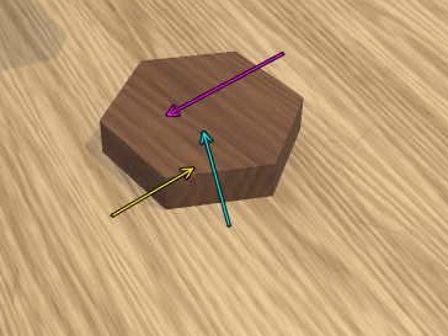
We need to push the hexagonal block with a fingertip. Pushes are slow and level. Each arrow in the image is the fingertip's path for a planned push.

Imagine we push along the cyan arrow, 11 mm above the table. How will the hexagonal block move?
It slides along with almost no turn.
